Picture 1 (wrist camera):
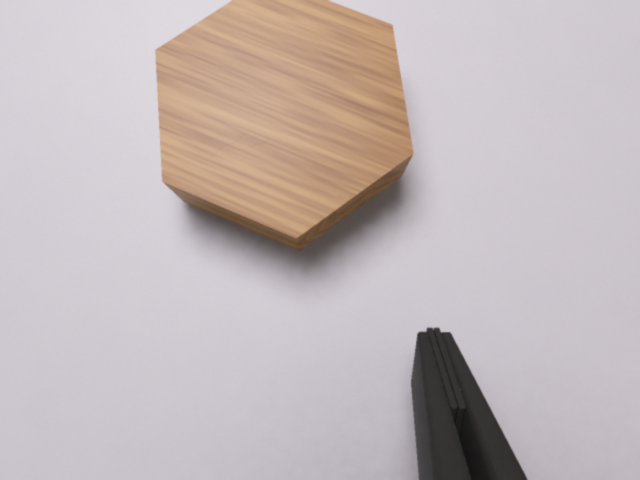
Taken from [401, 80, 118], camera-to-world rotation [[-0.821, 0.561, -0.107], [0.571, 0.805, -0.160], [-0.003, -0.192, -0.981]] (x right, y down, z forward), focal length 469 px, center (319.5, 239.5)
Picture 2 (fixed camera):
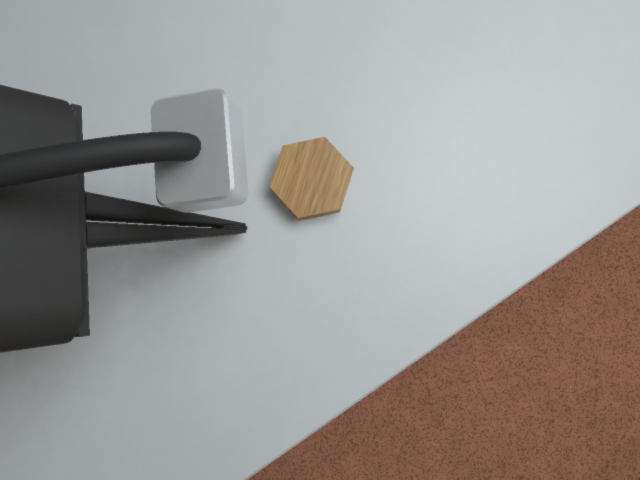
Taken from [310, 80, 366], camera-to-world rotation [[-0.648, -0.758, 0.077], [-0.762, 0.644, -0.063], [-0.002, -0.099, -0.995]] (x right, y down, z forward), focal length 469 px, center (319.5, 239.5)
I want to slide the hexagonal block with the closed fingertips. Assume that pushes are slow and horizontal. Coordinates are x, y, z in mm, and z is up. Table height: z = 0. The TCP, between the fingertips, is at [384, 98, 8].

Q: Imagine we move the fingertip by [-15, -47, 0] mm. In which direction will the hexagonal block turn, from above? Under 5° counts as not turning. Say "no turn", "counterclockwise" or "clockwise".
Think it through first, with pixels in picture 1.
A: The push goes from [428, 353] to [361, 157].
In picture 1, it goes mostly up.
The center of mass is at [284, 116].
The push's line passes right of the center of mass.
Pushing up, right of the center of mass, turns it counterclockwise.
Answer: counterclockwise

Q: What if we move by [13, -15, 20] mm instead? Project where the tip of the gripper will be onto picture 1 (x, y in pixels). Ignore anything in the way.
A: [348, 332]

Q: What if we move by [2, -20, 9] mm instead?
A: [374, 280]

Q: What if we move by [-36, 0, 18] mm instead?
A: [593, 251]
